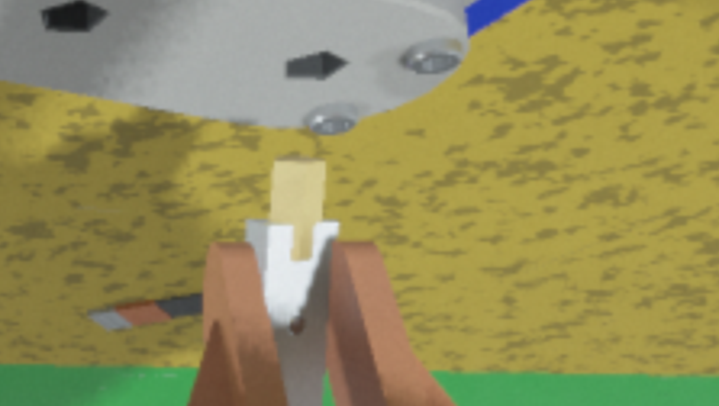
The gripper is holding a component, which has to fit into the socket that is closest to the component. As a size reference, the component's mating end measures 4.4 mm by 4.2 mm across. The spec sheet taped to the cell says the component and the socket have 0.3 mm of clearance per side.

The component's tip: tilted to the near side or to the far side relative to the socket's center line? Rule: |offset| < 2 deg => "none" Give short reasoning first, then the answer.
If it were straight, the component would be seen about 68° from end-on
It's seen about 97° from end-on
Its tail end leans 97 - 68 = 29° to the far side, so its tip points to the near side
So: near side

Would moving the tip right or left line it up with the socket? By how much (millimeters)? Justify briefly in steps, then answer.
Tip at (297, 159), socket at (314, 66)
Gap along the axis ≈ 8.6 mm
Pushed straight in, it lands at (288, 62)
Its miss has a component of 25.3 px left
Scale that way ≈ 12.43 px/mm
Offset = 25.3 / 12.43 = 2.0 mm
So: right, 2.0 mm

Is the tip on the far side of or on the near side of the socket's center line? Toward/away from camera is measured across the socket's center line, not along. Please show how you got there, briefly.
Tip at (297, 159), socket at (314, 66)
Gap along the axis ≈ 8.6 mm
Pushed straight in, it lands at (288, 62)
Its miss has a component of 7.6 px to the near side
Scale that way ≈ 5.22 px/mm
Offset = 7.6 / 5.22 = 1.5 mm
So: near side

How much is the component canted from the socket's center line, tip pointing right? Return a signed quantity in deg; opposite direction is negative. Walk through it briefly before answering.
Tip at (297, 159)
10 mm back along its center line: (288, 279)
If it were straight, that would be at (308, 275)
The difference has a component of 21.2 px left
At about 12.65 px/mm, that's 21.2 / 12.65 = 1.7 mm
Its tail end leans asin(1.7 / 10) = 10° that way, so its tip points right
So: +10

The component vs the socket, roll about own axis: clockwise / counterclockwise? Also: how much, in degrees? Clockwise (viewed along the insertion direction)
Hard to tell from this view: somewhere between 22 deg clockwise and 6 deg counterclockwise. I'd look again from closer, or from another side.
